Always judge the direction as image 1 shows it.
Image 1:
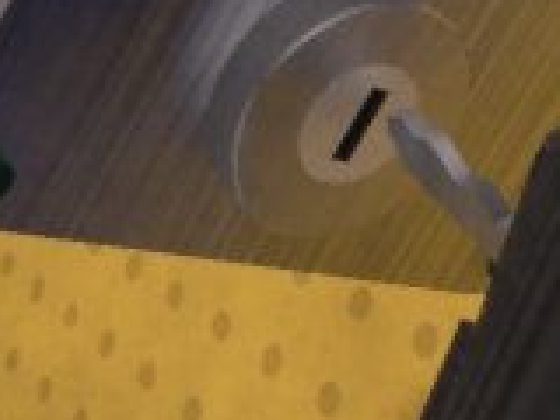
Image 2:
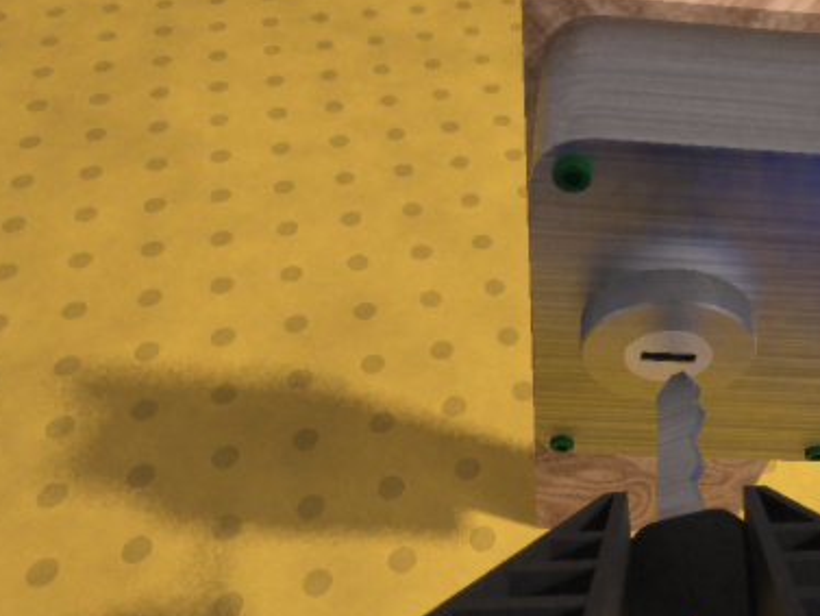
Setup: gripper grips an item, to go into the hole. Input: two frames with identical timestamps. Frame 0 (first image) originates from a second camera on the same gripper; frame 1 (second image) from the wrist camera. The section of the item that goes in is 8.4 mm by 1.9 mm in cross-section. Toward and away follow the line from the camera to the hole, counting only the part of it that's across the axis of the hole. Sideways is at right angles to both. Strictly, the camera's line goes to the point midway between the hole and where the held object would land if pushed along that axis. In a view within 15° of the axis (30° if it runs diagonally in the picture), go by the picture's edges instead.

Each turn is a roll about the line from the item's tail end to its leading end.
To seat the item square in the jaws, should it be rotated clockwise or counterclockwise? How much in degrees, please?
Clockwise, 32.0°
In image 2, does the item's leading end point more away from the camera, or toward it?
Away
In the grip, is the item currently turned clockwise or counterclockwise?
Counterclockwise
